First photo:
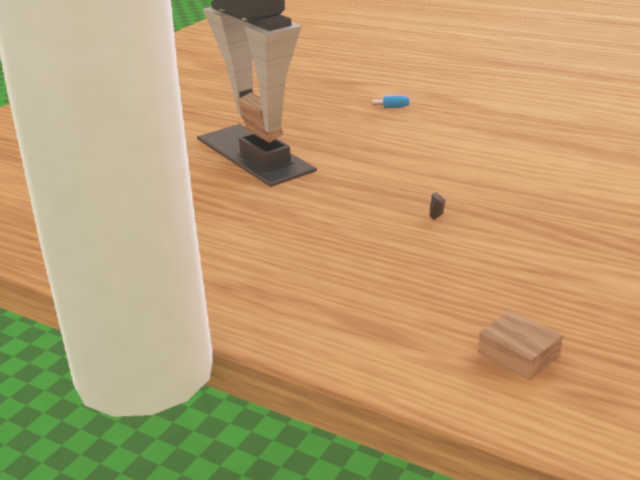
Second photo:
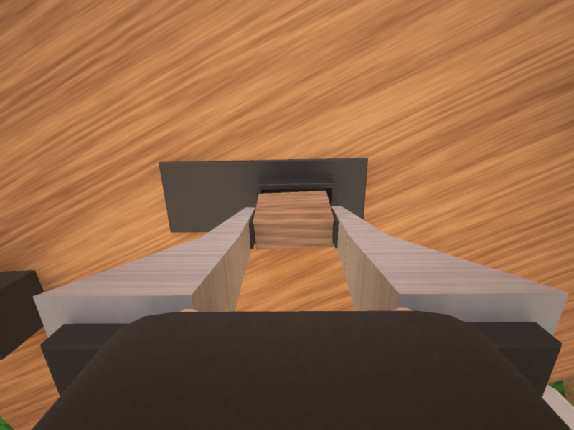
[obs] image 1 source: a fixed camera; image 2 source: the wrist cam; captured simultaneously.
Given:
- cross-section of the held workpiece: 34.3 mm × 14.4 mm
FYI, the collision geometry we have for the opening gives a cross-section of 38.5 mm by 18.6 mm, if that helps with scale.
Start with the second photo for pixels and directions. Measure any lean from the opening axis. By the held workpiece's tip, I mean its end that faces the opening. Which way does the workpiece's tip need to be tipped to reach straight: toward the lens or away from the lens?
Away from the lens, by 12°.
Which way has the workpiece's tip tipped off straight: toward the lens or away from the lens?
Toward the lens, by 12°.
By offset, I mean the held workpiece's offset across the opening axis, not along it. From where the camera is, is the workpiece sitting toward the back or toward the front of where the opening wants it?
front
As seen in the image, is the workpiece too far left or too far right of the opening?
Too far left
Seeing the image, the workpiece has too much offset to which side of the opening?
The left
